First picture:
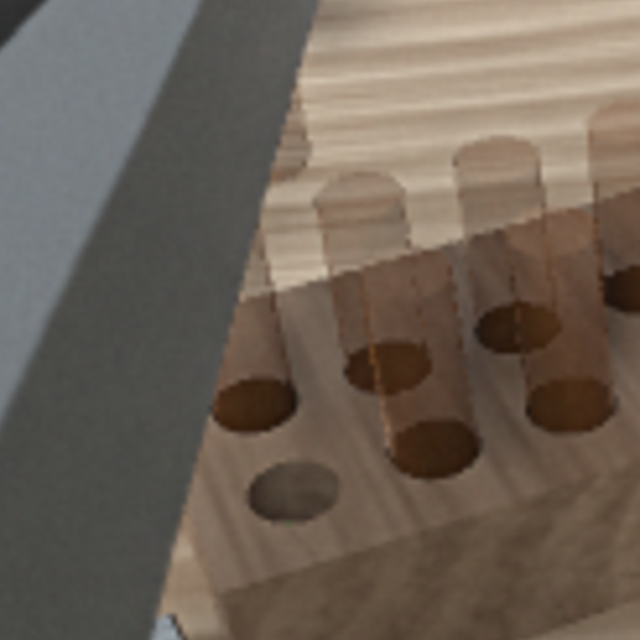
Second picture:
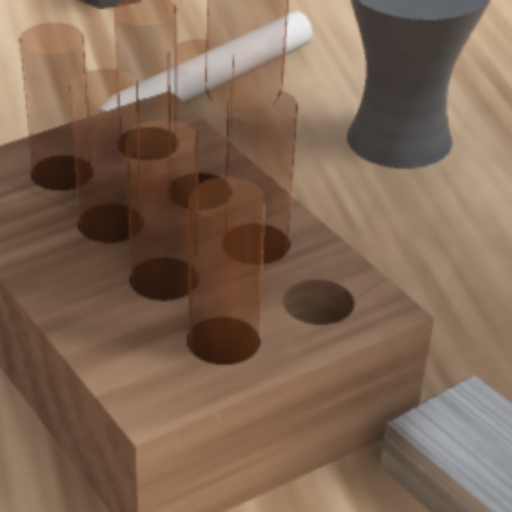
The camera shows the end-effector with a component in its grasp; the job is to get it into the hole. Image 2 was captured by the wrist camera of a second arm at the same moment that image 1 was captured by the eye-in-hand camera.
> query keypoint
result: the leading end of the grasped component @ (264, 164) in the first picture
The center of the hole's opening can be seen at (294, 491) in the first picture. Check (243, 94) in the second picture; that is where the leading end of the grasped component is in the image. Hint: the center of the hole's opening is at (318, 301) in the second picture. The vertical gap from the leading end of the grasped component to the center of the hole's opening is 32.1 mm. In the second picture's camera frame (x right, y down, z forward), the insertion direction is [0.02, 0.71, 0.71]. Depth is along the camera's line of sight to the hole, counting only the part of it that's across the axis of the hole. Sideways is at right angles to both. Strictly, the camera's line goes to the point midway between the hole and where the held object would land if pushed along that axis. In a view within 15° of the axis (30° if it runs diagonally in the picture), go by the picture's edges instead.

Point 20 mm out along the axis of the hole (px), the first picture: (257, 335)
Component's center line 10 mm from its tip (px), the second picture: (247, 15)
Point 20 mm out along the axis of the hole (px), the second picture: (330, 177)
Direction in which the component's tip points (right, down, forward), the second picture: [0.00, 0.71, 0.70]
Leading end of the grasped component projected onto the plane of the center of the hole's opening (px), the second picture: (235, 304)
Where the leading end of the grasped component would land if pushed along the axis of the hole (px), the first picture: (316, 420)
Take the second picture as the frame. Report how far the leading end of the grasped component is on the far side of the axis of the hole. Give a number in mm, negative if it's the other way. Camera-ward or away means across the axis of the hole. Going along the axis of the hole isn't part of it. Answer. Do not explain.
-2
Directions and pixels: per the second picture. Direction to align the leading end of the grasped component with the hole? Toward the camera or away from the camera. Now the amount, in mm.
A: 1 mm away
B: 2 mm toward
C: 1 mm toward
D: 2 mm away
D
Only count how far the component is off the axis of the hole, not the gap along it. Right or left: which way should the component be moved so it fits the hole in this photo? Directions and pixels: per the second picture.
right
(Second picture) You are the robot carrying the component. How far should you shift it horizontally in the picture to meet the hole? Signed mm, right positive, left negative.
+11 mm
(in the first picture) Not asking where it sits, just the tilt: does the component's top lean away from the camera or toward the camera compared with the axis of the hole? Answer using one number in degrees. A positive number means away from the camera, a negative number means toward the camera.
-1
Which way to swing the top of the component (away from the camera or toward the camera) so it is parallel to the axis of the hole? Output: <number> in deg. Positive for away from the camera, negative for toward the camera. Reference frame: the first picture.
1
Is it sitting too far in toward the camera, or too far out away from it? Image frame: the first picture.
Too far out away from it
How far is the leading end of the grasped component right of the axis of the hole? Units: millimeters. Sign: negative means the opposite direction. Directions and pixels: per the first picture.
4
